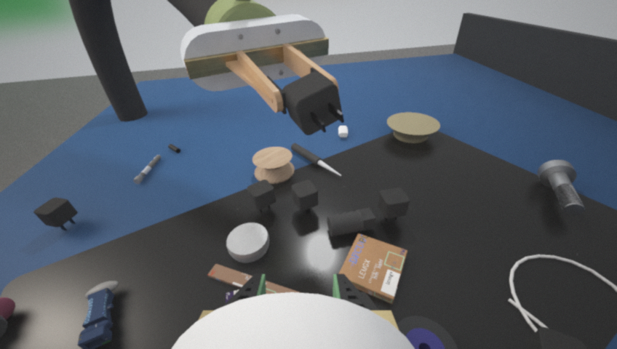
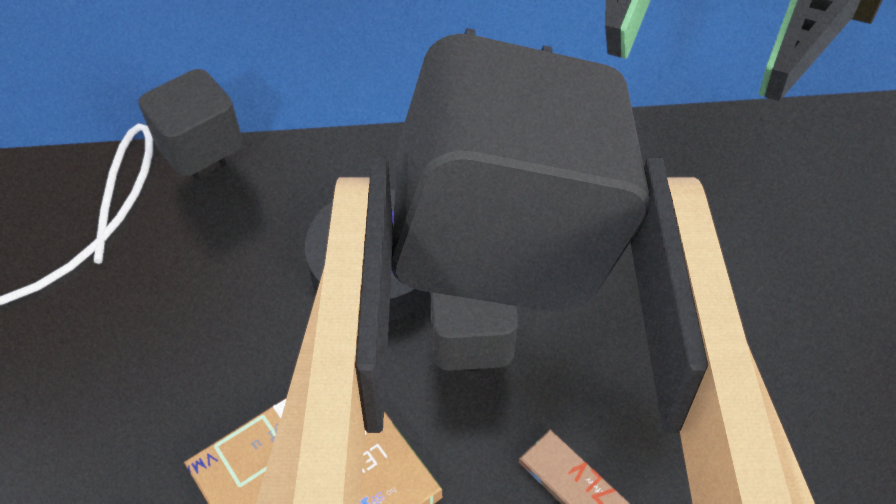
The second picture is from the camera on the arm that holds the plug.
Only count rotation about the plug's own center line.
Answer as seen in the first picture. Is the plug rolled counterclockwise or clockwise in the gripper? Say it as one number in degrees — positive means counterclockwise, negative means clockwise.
15

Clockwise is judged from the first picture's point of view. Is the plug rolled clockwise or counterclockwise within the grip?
counterclockwise

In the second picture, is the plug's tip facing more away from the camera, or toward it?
away
